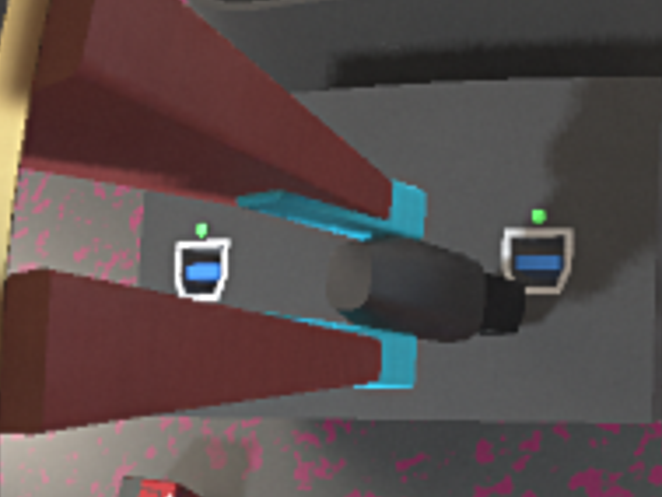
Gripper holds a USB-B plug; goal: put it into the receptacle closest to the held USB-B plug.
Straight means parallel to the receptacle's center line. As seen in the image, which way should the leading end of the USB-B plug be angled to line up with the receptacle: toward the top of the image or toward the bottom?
top
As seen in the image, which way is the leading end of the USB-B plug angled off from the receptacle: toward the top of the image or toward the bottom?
bottom
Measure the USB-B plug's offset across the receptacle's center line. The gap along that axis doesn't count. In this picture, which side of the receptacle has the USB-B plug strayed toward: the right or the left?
It has strayed toward the left.
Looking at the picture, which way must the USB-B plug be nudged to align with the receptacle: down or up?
Up
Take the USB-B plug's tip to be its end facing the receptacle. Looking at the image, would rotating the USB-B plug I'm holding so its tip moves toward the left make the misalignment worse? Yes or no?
No
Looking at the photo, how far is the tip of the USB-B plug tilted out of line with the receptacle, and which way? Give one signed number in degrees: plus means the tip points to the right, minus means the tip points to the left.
18.1°
